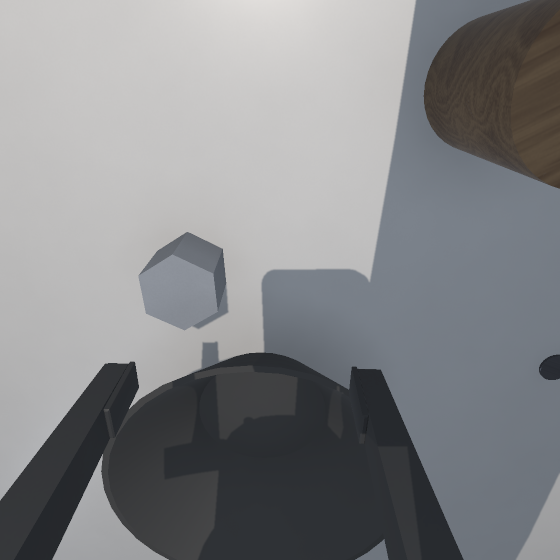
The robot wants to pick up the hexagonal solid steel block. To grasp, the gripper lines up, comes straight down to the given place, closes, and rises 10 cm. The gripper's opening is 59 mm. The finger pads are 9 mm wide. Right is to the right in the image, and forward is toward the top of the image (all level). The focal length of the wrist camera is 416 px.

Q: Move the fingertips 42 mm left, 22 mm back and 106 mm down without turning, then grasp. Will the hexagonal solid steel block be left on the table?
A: No.

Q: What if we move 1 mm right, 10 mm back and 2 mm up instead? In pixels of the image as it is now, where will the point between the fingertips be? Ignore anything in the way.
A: (249, 409)
